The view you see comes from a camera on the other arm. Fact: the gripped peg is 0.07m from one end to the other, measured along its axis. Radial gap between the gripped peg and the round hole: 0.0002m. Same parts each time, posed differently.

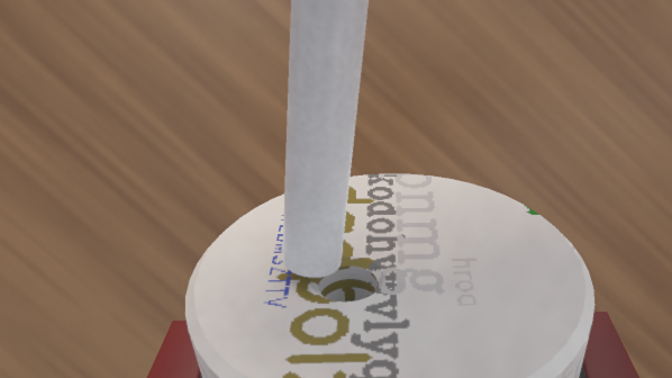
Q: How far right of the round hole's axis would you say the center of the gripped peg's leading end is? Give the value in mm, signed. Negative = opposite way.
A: -4

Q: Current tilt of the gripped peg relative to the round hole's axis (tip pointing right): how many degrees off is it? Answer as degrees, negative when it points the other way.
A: -9

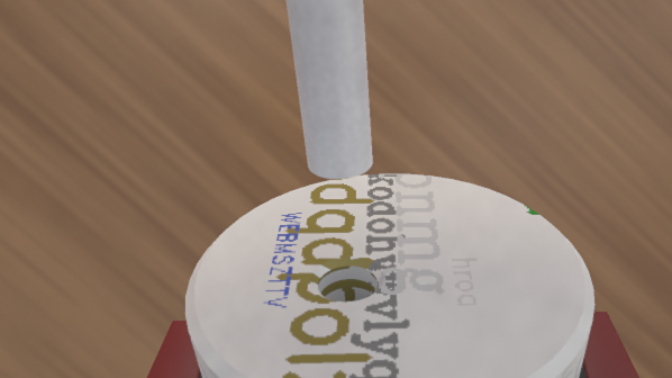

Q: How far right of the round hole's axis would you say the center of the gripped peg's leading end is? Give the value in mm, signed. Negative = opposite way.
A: 0

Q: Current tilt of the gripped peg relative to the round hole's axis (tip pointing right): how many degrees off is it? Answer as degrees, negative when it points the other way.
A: 1

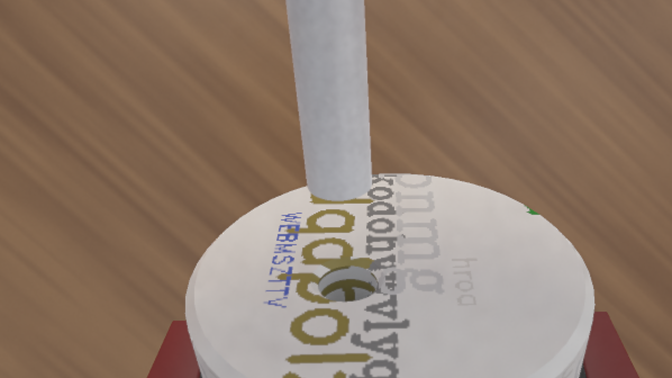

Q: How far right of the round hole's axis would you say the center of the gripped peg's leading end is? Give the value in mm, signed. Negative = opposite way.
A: 0

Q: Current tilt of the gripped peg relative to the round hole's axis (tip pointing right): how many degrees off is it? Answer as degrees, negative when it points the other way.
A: 0

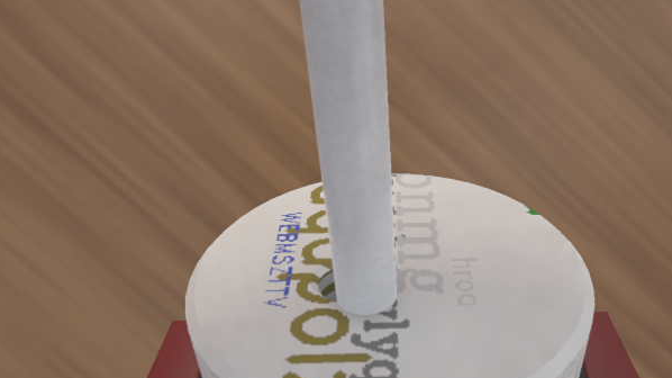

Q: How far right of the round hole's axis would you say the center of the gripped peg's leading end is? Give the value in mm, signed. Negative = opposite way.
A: 2

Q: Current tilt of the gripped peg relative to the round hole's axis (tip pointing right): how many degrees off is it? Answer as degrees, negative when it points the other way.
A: 1

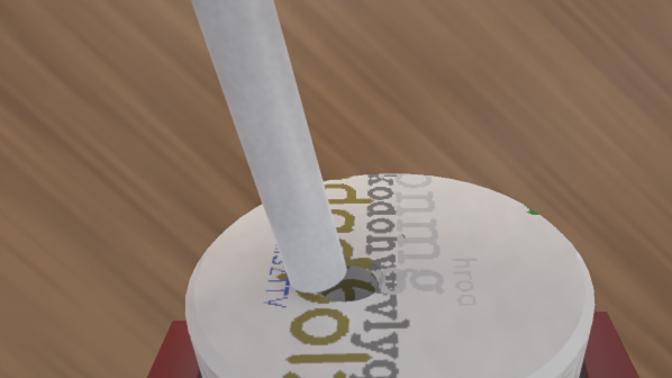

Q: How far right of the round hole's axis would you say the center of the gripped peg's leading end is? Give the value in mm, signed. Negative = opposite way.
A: -3

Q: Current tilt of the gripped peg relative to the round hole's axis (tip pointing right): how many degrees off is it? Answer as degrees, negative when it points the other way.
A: 9

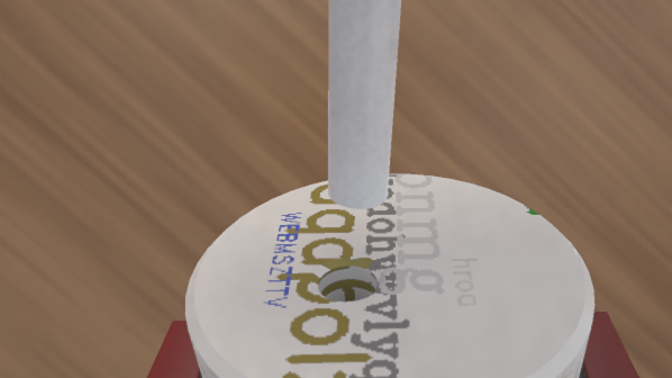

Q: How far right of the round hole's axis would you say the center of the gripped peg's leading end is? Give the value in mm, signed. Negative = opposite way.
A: 2

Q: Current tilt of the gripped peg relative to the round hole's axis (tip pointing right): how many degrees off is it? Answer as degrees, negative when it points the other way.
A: -5

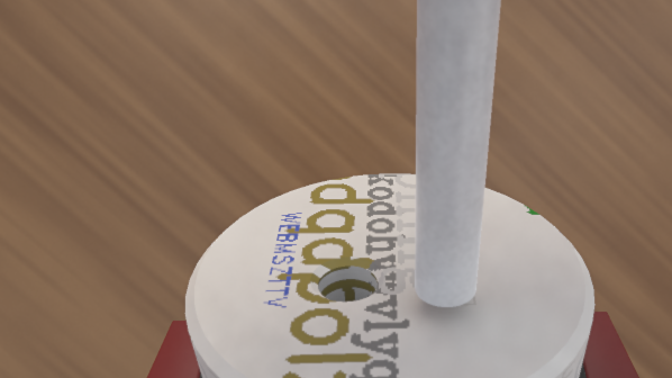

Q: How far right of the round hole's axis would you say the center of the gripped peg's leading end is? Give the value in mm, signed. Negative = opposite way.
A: 12

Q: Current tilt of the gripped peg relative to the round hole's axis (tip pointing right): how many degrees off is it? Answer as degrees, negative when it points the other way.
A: 0
